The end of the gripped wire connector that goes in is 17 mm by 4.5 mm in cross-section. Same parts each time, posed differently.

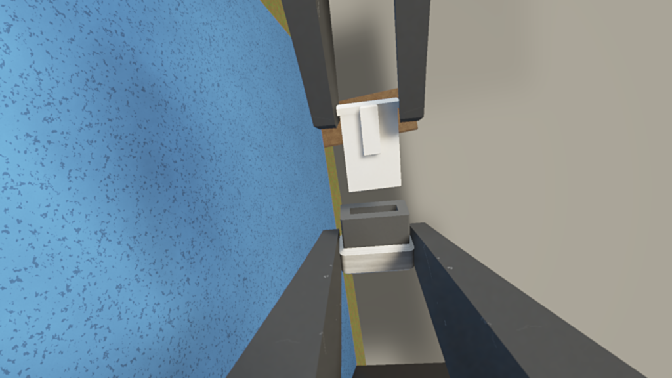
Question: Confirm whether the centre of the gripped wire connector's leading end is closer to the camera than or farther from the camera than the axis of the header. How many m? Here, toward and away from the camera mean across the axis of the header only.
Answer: closer, 0.0059 m
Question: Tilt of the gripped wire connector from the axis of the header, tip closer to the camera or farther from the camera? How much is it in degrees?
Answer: farther, 1°
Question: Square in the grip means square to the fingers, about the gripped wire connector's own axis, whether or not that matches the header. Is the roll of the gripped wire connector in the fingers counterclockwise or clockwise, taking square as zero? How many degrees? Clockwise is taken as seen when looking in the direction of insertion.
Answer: counterclockwise, 9°
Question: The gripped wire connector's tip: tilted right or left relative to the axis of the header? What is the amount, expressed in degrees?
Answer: right, 2°
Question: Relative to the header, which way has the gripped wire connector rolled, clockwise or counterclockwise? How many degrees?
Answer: counterclockwise, 1°
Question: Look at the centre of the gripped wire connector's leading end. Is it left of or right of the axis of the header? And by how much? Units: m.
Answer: right, 0.0008 m
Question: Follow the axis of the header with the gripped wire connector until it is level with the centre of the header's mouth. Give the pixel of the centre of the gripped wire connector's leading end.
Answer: (376, 217)
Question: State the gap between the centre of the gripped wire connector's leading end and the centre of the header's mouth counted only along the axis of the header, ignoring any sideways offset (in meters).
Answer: 0.0117 m

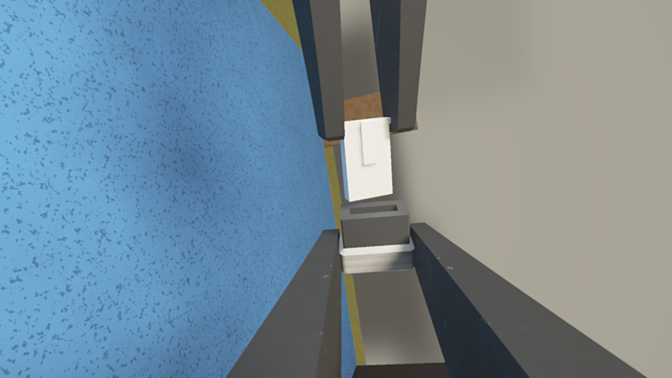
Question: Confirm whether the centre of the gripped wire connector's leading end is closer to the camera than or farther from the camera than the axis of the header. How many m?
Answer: farther, 0.0032 m
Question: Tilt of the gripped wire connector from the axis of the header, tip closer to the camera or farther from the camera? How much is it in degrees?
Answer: closer, 9°
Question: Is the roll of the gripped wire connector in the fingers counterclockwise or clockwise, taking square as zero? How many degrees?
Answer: counterclockwise, 4°
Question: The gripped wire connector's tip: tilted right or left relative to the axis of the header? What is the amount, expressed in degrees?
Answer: 0°
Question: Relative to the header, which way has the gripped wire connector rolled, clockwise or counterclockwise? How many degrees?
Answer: counterclockwise, 21°
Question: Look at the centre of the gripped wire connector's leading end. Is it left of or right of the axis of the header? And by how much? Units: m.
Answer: left, 0.0014 m
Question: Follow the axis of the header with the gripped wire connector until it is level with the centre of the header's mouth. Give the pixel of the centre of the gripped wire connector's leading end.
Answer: (369, 205)
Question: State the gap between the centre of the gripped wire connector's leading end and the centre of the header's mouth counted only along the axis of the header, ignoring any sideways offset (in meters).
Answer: 0.0037 m

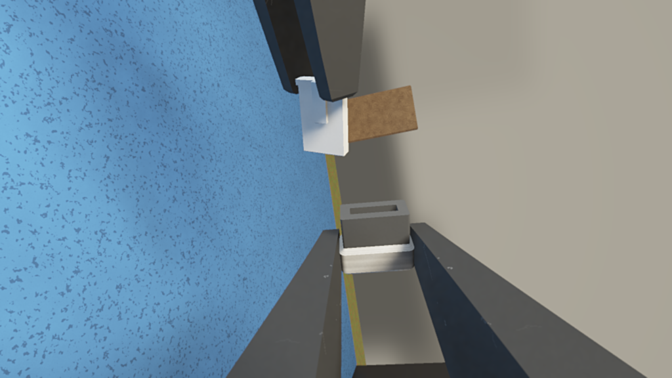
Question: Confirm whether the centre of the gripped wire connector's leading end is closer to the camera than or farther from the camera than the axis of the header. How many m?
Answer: farther, 0.0182 m
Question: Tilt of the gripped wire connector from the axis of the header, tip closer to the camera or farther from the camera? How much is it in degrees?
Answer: farther, 5°
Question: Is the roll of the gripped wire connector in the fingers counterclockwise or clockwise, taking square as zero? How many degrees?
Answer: counterclockwise, 28°
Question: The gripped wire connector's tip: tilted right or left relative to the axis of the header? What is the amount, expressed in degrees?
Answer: left, 4°
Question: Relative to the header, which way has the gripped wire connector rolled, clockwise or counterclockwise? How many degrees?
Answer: clockwise, 22°
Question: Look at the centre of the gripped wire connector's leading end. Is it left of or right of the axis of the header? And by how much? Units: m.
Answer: left, 0.0160 m
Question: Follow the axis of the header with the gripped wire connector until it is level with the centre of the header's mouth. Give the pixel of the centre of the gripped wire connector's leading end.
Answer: (330, 192)
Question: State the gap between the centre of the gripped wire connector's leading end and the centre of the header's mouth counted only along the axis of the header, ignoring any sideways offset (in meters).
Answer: 0.0177 m

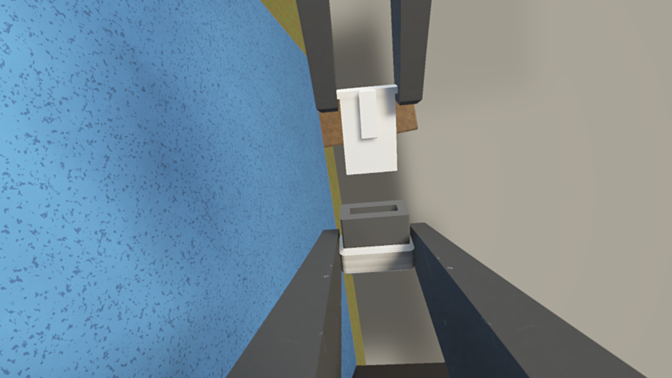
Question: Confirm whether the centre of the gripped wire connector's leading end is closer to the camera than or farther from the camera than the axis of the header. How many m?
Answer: 0.0000 m
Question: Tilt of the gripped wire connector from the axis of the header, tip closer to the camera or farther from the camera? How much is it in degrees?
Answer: 0°
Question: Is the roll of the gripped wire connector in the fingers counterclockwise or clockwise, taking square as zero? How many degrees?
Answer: 0°
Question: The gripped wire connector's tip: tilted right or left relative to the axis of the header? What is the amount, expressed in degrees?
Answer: 0°
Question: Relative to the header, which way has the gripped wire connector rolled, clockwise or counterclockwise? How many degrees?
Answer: 0°
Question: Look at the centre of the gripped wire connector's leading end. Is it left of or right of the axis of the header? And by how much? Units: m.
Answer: 0.0000 m
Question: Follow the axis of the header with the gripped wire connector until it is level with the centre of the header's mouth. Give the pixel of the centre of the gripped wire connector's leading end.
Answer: (373, 209)
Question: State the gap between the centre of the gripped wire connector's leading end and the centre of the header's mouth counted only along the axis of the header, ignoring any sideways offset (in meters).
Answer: 0.0151 m

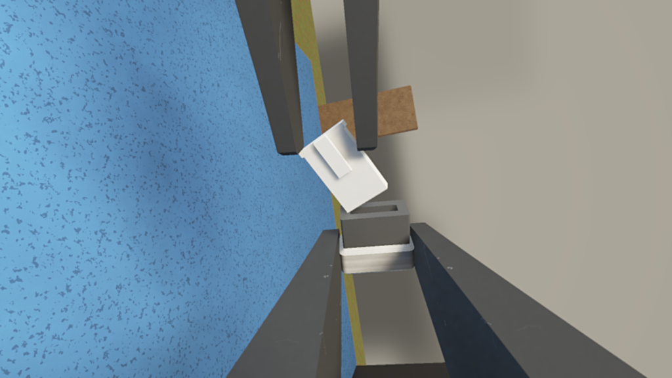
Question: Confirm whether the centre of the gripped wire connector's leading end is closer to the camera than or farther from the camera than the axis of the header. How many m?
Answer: closer, 0.0002 m
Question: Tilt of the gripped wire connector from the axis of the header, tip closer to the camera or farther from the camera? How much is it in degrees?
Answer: closer, 5°
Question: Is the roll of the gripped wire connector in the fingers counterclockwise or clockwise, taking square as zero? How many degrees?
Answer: clockwise, 1°
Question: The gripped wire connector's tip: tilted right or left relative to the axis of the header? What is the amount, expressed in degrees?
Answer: right, 32°
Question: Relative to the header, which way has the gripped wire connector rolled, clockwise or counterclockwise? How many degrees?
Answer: clockwise, 7°
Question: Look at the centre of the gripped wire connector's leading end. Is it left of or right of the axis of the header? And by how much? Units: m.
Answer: left, 0.0018 m
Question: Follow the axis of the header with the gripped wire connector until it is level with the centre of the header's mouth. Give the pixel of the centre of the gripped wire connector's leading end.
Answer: (368, 209)
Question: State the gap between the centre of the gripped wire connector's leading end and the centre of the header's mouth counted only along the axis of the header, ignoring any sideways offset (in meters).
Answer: 0.0046 m

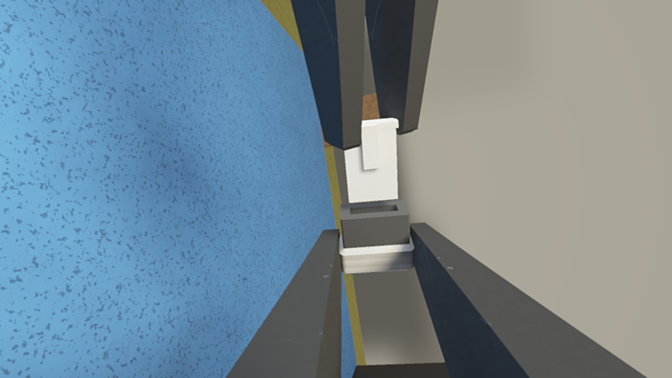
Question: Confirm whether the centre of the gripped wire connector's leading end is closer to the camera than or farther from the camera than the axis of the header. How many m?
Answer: 0.0000 m
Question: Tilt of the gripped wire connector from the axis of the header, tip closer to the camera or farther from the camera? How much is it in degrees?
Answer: 0°
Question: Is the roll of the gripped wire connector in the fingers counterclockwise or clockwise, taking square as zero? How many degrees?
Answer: clockwise, 32°
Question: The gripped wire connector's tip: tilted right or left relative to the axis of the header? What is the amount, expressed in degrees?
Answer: 0°
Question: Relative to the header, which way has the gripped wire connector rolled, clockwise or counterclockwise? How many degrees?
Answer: 0°
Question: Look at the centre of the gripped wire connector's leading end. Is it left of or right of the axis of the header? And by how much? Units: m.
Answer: 0.0000 m
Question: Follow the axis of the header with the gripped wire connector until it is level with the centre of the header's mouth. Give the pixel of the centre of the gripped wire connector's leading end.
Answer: (373, 209)
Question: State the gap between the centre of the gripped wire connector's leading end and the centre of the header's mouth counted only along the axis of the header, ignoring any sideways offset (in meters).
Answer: 0.0044 m

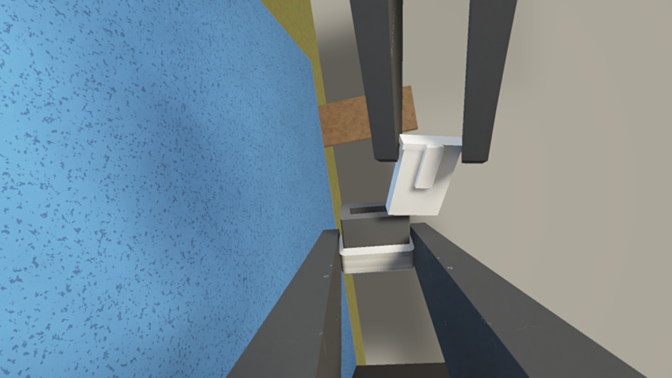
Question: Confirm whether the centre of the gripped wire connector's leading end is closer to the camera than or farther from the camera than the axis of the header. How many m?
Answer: closer, 0.0056 m
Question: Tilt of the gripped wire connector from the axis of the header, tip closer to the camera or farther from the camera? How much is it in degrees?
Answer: farther, 12°
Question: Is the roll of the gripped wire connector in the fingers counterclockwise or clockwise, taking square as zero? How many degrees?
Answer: counterclockwise, 21°
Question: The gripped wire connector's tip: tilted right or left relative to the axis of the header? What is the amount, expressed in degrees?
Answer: left, 12°
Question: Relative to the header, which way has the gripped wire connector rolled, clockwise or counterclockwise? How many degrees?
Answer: counterclockwise, 5°
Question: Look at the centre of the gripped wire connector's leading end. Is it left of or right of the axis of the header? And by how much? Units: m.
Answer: right, 0.0131 m
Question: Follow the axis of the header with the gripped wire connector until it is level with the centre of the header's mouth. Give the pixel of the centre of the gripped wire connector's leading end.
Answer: (411, 216)
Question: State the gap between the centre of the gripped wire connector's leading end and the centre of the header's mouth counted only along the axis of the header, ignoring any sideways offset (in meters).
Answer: 0.0020 m

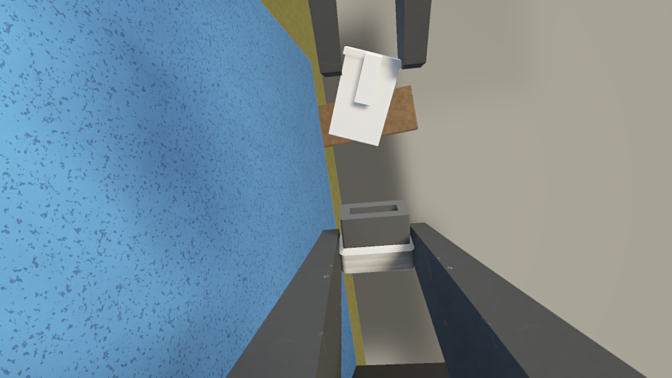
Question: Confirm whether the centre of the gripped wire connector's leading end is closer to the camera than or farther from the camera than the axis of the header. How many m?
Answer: farther, 0.0033 m
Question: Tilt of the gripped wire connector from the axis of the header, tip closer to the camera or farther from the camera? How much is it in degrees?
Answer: 0°
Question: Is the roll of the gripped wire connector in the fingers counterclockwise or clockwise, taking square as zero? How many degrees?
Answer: clockwise, 6°
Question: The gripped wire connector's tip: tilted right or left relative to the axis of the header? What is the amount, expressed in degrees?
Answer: left, 18°
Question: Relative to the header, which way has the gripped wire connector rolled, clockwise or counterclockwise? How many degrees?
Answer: clockwise, 6°
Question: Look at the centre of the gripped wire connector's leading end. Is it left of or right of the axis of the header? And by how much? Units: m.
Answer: left, 0.0053 m
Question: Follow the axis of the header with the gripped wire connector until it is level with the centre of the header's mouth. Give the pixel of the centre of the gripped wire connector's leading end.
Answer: (358, 206)
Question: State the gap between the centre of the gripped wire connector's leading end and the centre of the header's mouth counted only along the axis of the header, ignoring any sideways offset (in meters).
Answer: 0.0261 m
